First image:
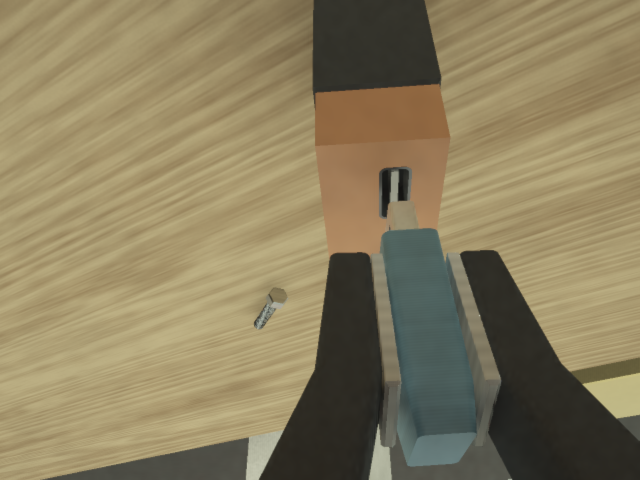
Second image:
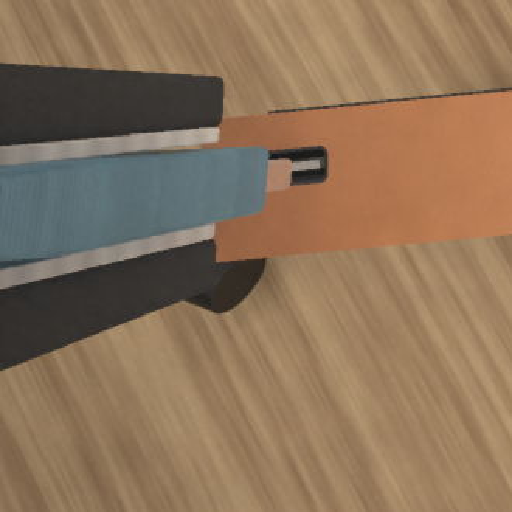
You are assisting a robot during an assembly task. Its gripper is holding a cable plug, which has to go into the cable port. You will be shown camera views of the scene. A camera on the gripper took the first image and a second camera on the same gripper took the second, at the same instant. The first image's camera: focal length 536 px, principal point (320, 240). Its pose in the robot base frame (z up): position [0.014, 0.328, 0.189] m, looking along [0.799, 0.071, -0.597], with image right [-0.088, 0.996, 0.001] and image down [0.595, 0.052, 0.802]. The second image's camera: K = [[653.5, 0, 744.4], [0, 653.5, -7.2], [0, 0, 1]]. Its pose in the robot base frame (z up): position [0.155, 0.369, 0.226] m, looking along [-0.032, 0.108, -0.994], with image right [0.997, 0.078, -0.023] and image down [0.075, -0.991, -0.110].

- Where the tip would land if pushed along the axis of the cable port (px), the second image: (284, 167)
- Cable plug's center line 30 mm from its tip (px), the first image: (429, 395)
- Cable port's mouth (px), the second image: (284, 167)
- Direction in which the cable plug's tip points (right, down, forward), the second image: [0.03, 0.17, 0.99]
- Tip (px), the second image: (250, 175)
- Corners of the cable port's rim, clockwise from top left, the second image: (243, 156), (324, 148), (325, 179), (243, 187)
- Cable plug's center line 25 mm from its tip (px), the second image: (66, 201)
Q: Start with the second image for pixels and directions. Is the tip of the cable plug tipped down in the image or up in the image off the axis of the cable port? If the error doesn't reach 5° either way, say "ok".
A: ok
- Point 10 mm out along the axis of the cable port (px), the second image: (231, 179)
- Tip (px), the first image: (397, 223)
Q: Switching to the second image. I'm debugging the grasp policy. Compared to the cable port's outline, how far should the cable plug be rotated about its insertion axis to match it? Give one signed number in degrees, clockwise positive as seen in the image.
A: -3°
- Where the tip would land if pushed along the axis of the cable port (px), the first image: (394, 194)
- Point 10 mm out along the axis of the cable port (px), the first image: (399, 239)
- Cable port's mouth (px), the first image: (394, 194)
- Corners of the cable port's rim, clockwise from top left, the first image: (382, 170), (409, 168), (406, 216), (381, 217)
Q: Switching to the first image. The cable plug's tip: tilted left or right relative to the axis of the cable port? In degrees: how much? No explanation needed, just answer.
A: Left, 3°
